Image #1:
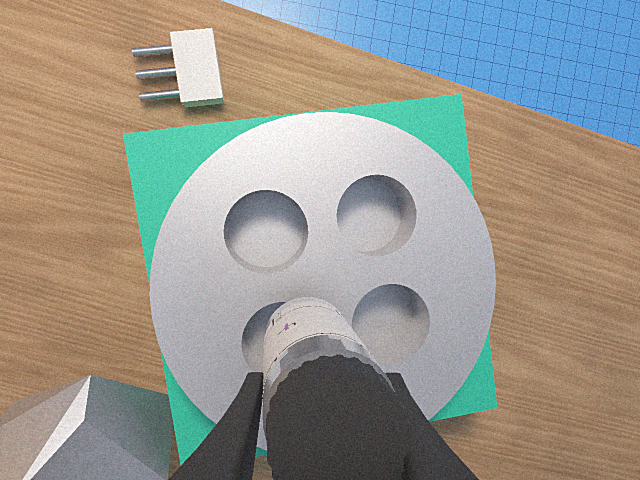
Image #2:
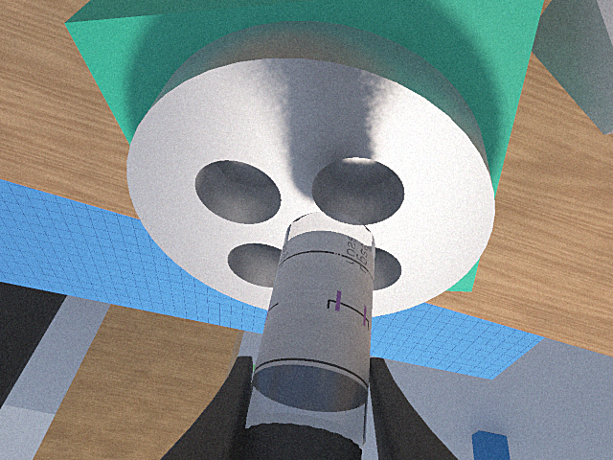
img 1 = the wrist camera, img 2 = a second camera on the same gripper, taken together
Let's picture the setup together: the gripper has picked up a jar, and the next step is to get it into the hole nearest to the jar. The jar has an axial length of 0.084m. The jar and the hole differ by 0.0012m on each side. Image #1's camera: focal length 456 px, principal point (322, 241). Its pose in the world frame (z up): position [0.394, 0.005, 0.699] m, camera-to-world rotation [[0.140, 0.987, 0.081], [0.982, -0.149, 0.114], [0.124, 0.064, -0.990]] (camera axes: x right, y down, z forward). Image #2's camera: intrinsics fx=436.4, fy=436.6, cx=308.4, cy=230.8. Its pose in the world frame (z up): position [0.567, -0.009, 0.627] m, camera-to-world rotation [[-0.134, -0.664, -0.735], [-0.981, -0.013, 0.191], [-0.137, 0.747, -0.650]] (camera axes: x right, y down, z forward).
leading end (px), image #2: (330, 238)
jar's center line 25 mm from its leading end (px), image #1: (312, 357)
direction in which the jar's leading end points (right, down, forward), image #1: [-0.12, -0.06, 0.99]
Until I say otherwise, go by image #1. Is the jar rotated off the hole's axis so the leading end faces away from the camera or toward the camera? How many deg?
0 degrees
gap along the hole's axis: 18.0 mm
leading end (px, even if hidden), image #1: (306, 337)
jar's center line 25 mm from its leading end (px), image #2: (322, 295)
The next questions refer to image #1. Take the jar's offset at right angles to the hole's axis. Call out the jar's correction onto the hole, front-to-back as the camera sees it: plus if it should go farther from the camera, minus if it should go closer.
+5.0 mm
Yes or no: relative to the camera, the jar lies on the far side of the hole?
No
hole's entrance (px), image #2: (357, 194)
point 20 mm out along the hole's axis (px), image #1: (285, 357)
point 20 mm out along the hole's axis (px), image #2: (353, 233)
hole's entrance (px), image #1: (283, 342)
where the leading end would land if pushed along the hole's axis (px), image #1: (302, 326)
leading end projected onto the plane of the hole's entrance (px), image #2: (335, 204)
